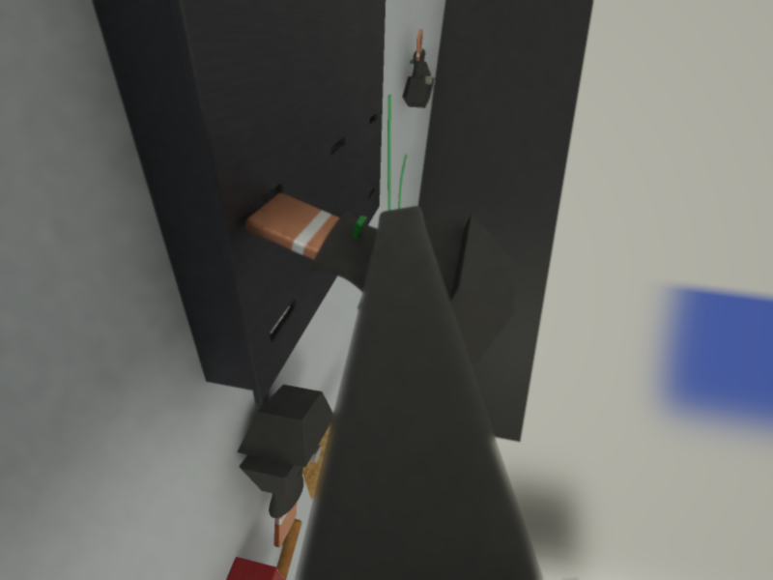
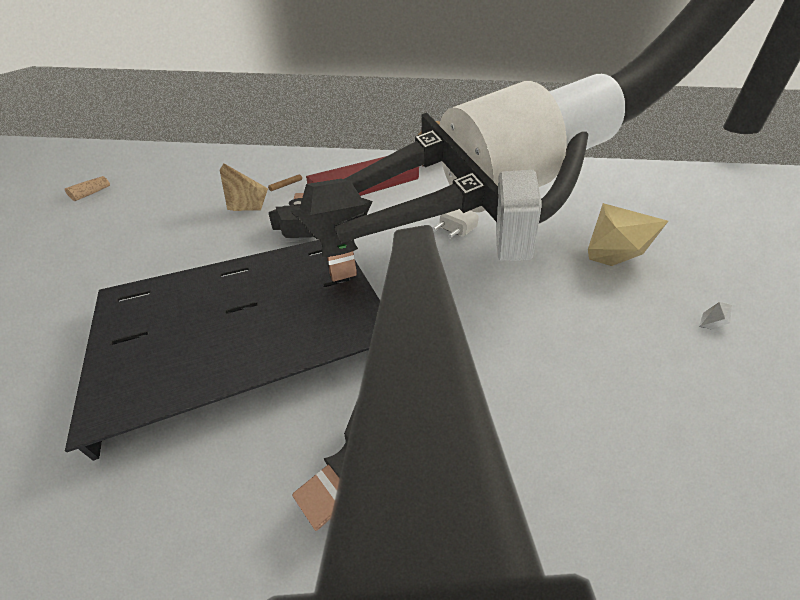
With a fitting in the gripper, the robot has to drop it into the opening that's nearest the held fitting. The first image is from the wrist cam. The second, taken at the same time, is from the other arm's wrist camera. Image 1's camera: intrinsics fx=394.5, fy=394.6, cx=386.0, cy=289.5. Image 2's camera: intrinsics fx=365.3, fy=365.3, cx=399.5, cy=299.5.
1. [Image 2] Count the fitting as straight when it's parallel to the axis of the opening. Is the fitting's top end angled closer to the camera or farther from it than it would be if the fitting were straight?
It's angled farther from the camera.

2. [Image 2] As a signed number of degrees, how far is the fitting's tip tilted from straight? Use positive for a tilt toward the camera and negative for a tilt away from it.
+17°

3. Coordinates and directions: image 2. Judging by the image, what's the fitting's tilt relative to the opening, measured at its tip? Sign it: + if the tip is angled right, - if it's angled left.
3°

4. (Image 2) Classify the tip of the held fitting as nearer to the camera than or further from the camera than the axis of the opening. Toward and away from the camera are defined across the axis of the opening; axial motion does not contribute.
Further
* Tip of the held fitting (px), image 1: [263, 210]
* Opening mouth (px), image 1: [268, 200]
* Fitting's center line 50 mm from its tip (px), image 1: [426, 280]
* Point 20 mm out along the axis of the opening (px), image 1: [332, 207]
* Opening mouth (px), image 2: [336, 282]
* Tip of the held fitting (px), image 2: [344, 277]
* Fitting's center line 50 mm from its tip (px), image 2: [333, 213]
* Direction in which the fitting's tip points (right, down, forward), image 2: [0.09, 0.89, 0.44]
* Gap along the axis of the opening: 1.7 mm
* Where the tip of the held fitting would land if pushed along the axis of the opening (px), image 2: [344, 279]
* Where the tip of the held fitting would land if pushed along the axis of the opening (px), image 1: [258, 209]

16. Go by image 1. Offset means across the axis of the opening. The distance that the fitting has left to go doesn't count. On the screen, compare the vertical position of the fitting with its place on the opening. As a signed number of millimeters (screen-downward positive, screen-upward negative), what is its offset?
+3.0 mm

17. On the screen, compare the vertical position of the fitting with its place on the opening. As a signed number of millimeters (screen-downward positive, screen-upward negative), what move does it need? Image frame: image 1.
-3.0 mm
